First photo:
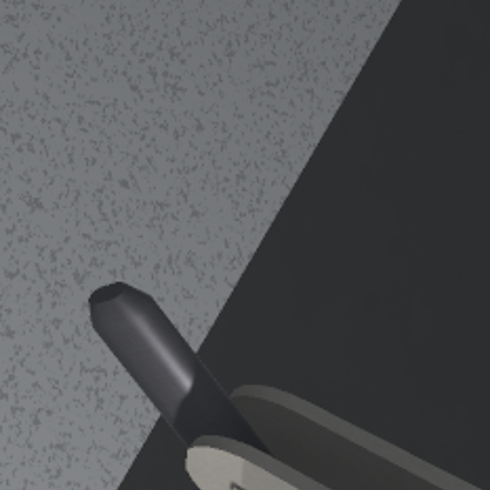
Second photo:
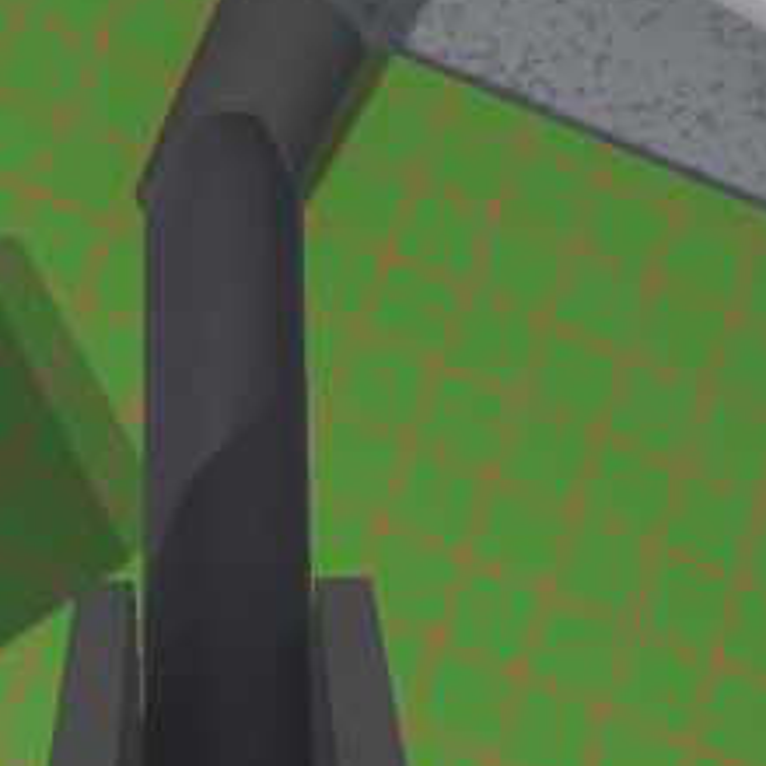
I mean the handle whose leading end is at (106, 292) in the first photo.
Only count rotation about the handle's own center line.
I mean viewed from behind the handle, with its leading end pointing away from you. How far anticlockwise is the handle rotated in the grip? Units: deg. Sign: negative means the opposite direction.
-27
